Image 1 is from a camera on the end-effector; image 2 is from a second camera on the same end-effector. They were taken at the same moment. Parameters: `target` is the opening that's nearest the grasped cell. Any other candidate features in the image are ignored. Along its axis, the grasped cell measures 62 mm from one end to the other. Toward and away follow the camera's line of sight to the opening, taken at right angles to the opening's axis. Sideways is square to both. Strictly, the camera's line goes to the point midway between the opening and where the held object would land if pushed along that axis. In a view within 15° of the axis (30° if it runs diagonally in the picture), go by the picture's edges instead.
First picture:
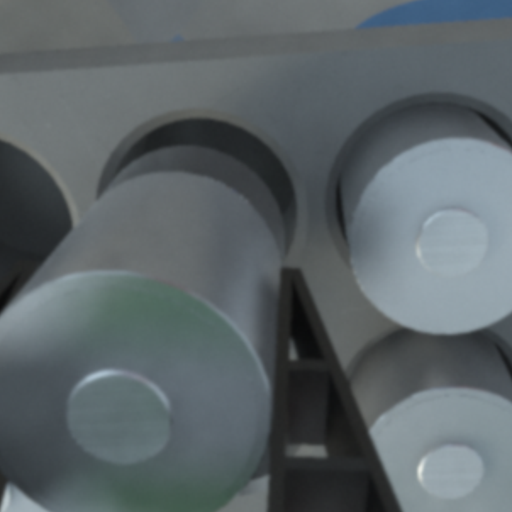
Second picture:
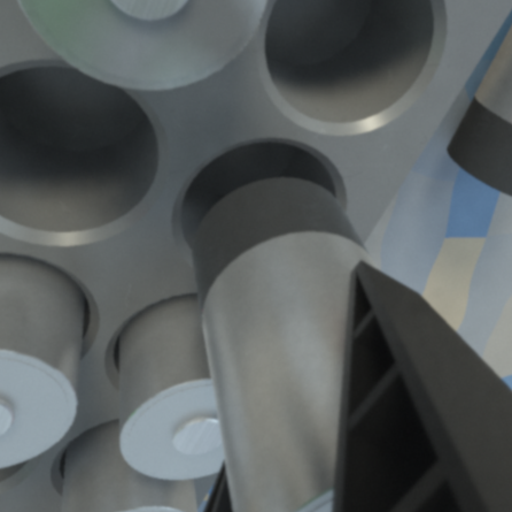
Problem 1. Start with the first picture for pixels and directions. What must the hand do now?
It's lined up and straight, so slide it straight in.
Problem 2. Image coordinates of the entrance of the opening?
(201, 216)
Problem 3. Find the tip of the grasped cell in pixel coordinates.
(191, 239)
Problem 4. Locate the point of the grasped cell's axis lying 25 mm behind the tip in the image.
(170, 292)
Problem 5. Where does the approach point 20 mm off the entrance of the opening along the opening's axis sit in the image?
(188, 251)
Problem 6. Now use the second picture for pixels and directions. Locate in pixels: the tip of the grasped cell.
(272, 245)
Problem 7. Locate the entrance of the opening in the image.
(262, 217)
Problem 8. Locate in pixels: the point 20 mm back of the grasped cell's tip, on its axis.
(296, 312)
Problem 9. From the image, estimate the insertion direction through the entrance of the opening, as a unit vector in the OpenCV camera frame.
[-0.29, -0.51, 0.81]
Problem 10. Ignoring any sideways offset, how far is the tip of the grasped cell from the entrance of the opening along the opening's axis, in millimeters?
11.5 mm
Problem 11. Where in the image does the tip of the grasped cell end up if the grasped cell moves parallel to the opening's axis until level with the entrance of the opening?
(261, 214)
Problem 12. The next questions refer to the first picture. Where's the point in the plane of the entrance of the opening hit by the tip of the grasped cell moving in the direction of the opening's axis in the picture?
(198, 219)
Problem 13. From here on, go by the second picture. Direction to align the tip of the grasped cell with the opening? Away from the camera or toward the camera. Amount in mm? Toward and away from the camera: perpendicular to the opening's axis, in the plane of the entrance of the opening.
0.9 mm away
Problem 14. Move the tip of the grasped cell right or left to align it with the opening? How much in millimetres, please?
0.1 mm right
